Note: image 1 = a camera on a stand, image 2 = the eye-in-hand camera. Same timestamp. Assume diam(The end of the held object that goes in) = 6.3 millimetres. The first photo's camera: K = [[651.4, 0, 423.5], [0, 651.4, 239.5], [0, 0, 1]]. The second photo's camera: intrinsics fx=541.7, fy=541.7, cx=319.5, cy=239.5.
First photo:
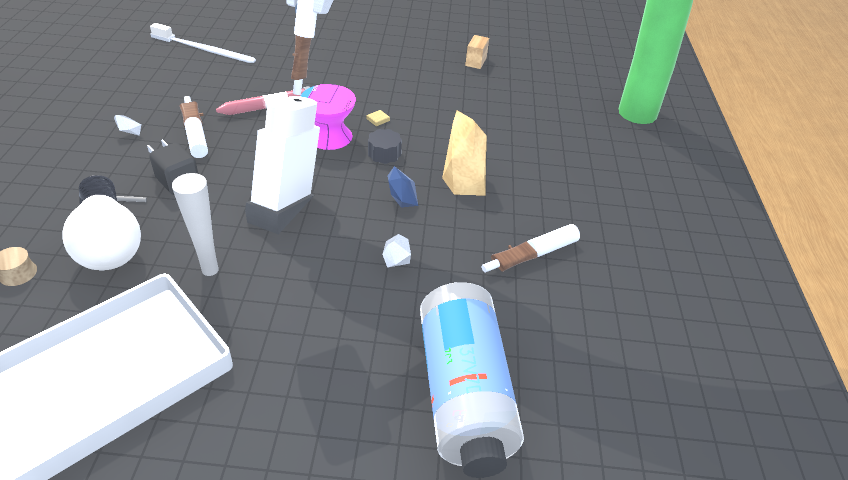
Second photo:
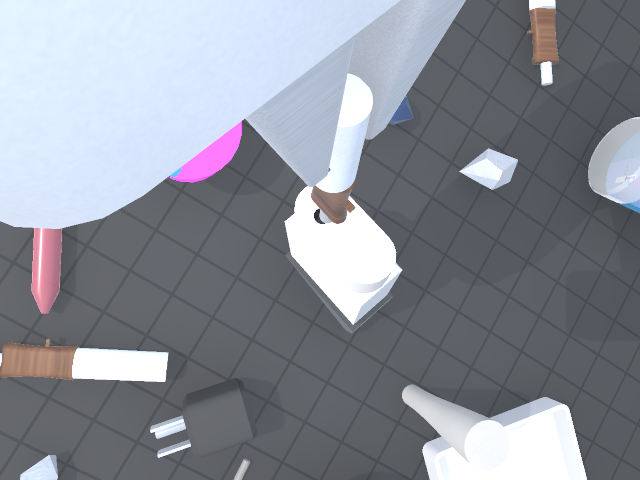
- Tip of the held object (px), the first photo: (296, 93)
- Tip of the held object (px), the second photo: (327, 216)
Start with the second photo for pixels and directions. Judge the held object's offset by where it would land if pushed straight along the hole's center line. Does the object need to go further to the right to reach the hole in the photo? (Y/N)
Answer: N
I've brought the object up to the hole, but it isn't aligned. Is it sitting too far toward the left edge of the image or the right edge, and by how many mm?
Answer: The right edge, 2.0 mm
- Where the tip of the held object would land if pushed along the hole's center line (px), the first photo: (296, 100)
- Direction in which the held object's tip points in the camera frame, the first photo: [-0.21, 0.87, 0.45]
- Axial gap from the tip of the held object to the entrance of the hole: 5.7 mm
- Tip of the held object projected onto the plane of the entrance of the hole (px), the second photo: (327, 220)
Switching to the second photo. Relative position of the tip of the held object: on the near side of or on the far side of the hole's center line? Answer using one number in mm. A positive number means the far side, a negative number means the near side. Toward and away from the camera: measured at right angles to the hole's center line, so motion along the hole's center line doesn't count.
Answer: -2.1
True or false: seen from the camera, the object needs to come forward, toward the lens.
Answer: False
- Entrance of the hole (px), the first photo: (297, 100)
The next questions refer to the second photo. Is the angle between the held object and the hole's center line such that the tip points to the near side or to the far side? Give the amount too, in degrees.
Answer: Far side, 1°
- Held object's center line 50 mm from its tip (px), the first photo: (304, 28)
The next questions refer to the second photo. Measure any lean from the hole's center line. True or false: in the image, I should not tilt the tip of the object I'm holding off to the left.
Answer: True
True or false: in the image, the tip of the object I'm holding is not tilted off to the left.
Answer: False
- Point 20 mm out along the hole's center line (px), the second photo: (322, 198)
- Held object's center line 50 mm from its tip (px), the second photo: (333, 165)
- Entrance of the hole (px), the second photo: (322, 215)
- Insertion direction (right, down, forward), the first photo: [-0.20, 0.89, 0.42]
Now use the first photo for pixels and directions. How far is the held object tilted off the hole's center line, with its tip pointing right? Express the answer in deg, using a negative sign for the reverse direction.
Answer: 0
